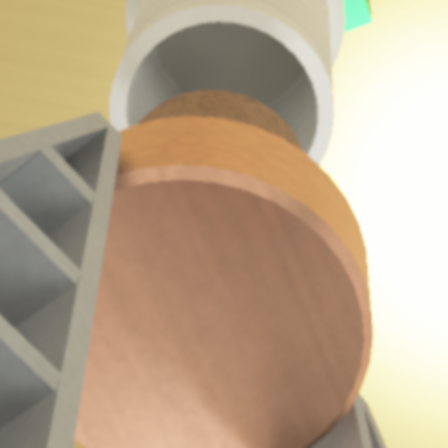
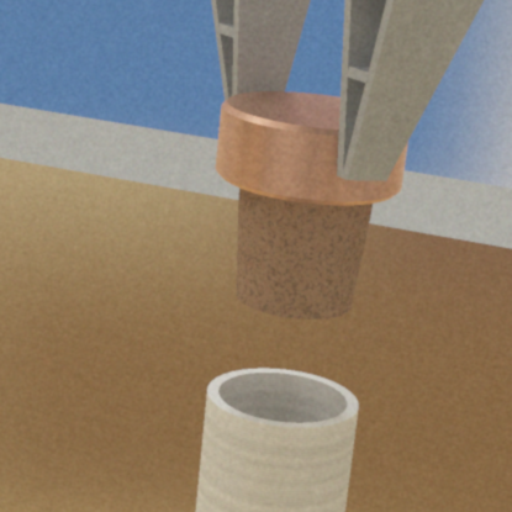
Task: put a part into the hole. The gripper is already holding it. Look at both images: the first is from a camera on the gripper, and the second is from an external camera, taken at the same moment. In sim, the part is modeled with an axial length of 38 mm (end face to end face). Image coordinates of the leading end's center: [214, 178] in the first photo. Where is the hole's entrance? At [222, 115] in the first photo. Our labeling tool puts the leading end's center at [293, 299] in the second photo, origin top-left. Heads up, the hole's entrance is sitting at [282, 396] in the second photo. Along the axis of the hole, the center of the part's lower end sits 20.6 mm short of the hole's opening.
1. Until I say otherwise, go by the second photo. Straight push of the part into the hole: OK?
Yes. It's lined up and straight, so push it straight in.

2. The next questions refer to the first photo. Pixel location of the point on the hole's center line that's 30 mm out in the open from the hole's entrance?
[209, 211]

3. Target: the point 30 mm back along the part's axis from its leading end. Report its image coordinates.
[195, 298]

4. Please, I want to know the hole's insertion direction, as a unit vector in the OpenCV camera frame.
[0.02, -0.50, 0.87]

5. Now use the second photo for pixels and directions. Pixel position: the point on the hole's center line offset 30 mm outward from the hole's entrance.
[298, 254]

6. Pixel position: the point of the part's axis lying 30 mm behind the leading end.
[311, 151]

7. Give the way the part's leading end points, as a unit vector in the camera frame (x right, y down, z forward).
[-0.10, 0.95, 0.29]

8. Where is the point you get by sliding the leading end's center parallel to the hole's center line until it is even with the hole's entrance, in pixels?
[282, 396]

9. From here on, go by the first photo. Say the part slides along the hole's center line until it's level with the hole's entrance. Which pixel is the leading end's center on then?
[222, 116]

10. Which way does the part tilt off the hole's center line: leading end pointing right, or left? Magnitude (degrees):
0°
